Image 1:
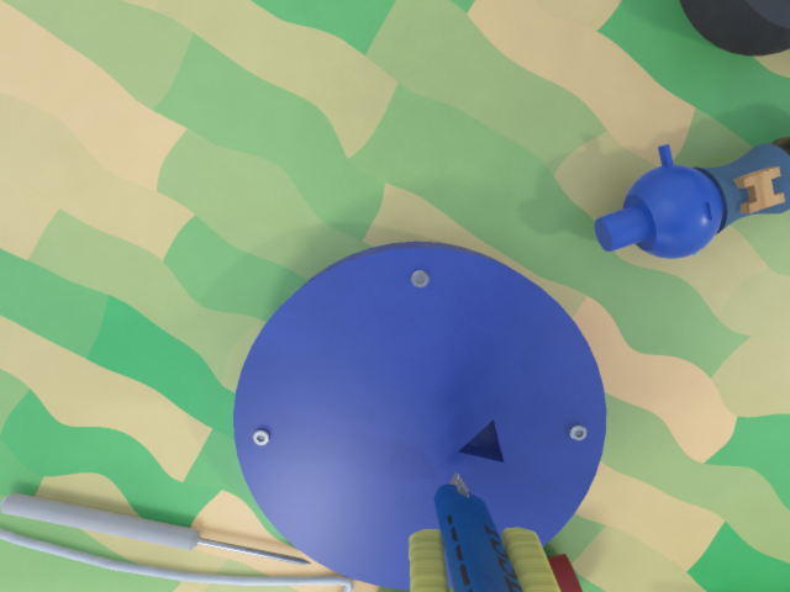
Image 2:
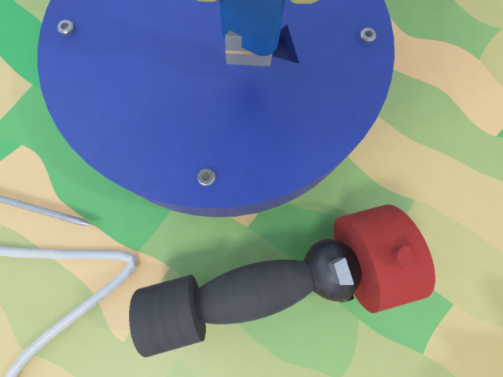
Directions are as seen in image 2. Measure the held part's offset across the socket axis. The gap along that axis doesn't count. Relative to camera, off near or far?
Near
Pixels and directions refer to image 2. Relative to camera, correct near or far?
Far
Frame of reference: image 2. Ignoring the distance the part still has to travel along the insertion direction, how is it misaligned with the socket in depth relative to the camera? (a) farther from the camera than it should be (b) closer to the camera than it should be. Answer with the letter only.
b
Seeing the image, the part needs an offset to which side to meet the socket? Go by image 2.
The right
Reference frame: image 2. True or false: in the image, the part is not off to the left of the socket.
False
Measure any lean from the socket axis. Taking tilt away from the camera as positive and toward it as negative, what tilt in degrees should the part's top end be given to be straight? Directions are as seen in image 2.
-8°
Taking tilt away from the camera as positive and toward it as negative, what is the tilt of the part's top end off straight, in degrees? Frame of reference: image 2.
+8°
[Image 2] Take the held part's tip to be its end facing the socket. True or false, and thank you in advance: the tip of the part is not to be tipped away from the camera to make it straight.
False
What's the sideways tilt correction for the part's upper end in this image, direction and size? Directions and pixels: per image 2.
Left, 2°
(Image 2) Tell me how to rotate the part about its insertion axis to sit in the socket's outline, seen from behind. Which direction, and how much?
Clockwise, 16 degrees
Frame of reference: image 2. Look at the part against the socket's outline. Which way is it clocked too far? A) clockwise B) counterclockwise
B
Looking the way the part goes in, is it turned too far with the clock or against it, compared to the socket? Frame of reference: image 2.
Against it
